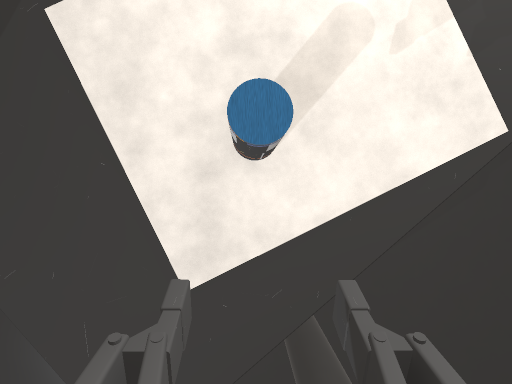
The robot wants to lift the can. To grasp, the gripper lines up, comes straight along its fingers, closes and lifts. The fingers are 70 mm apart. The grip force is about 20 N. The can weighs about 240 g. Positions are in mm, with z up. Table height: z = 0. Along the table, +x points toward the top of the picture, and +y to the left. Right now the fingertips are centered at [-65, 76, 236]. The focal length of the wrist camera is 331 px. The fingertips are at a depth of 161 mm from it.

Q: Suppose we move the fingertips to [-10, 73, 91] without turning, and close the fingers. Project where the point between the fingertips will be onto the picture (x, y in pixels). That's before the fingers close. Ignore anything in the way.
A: [257, 189]

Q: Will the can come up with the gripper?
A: No.

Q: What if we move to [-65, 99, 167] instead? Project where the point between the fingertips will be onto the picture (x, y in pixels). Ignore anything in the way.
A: [224, 267]

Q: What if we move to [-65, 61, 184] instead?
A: [282, 273]

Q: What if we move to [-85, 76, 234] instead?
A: [263, 339]

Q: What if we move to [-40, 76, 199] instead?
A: [259, 239]

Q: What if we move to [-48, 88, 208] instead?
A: [238, 255]

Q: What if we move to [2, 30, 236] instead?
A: [356, 163]

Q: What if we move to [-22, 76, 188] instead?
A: [258, 207]
